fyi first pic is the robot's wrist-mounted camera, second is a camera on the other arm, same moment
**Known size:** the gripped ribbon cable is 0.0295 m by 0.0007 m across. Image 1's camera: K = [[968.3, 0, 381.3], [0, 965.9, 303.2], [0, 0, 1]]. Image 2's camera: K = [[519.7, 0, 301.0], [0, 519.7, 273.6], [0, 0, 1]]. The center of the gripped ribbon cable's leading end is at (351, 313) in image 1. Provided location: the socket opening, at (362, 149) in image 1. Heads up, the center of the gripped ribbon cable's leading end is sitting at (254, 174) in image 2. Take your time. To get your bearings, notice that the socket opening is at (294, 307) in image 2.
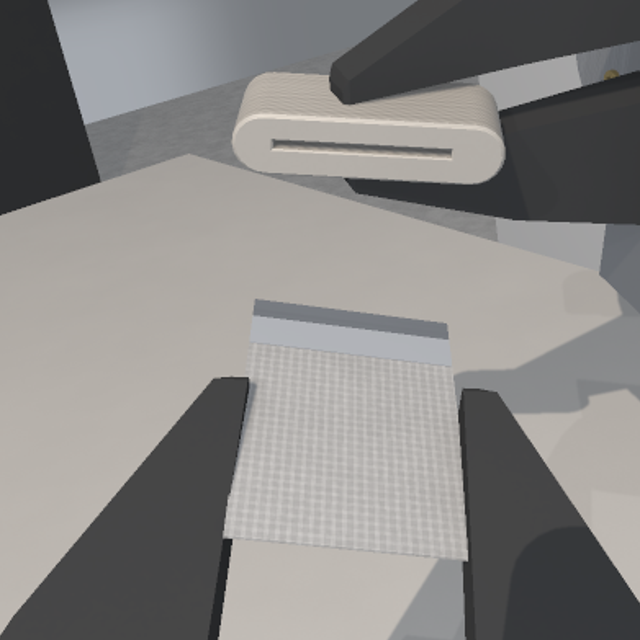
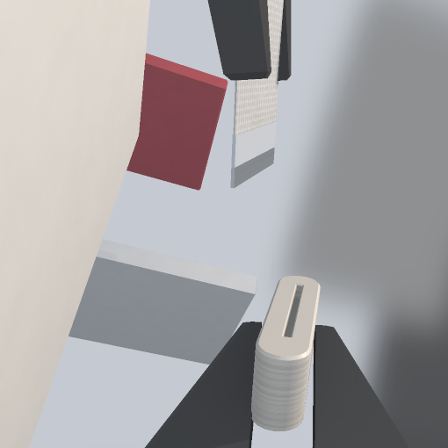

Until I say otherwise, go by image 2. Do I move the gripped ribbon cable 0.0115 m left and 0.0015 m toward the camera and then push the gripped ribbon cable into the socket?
Not yet. That move goes the wrong way. Tilt the gripped ribbon cable's back end 2 deg away from the camera, pivoting on its tip. Turn it 7 deg counterclockwise, as seen from its back end. Shift the gripped ribbon cable 0.0115 m right and 0.0015 m toward the camera. Then guide it straight in.
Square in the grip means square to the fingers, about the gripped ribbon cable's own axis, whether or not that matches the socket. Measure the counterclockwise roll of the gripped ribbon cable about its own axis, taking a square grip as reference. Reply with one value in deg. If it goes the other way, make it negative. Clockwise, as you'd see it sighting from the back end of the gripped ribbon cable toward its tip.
-7
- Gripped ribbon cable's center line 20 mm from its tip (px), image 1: (351, 403)
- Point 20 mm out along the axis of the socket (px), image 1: (358, 211)
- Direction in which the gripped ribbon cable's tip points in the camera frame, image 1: [-0.02, -0.61, 0.79]
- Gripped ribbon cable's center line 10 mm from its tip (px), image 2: (257, 127)
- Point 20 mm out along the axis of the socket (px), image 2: (302, 226)
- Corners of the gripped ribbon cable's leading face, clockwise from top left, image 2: (231, 187), (270, 163), (272, 163), (234, 187)
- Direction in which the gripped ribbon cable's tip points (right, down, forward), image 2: [-0.09, 0.92, 0.38]
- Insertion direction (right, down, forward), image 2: [-0.10, 0.93, 0.35]
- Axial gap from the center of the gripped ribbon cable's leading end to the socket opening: 0.0304 m
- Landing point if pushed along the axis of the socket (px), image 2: (246, 301)
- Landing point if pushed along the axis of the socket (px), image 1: (358, 208)
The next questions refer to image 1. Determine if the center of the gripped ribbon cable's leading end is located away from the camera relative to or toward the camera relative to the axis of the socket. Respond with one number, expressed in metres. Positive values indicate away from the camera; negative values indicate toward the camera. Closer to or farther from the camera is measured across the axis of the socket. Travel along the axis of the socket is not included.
+0.0116
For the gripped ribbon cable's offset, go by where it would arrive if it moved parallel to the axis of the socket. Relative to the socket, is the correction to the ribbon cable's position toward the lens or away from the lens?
Toward the lens
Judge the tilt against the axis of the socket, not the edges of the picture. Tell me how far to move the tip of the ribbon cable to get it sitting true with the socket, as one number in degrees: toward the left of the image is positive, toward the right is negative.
-2°
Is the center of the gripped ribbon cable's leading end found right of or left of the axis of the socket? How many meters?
Left, 0.0001 m
